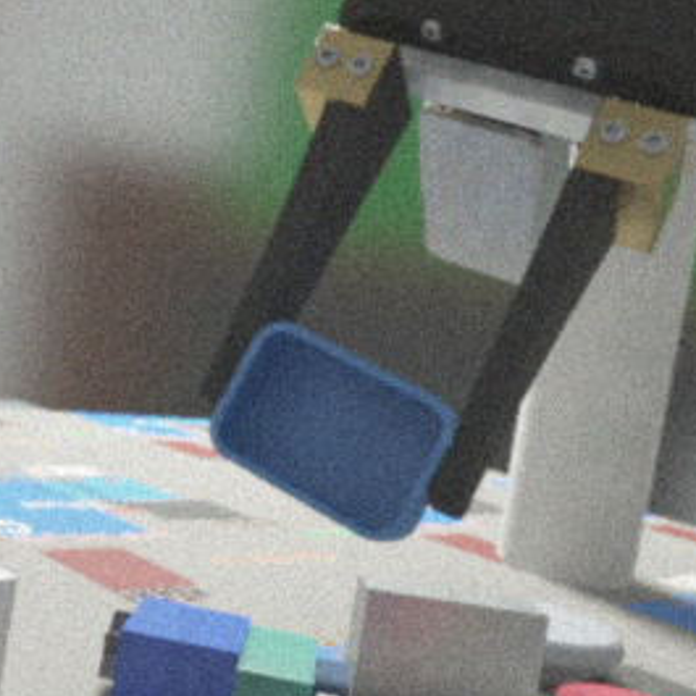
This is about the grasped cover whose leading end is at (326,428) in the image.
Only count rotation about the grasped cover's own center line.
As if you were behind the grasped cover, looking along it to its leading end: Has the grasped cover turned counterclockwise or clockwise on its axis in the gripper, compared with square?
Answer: Counterclockwise
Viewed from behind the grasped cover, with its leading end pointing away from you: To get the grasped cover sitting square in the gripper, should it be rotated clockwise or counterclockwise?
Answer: Clockwise
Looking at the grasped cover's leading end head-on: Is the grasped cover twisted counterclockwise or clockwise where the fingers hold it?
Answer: Clockwise
